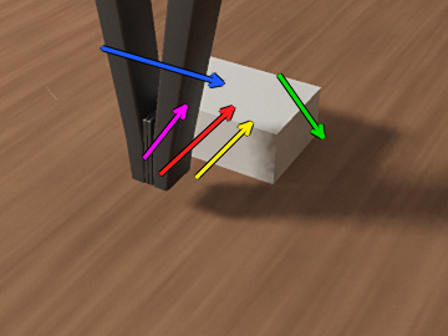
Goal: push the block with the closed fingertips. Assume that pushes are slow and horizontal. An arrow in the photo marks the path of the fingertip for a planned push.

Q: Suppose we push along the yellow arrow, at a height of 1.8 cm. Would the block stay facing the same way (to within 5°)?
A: No
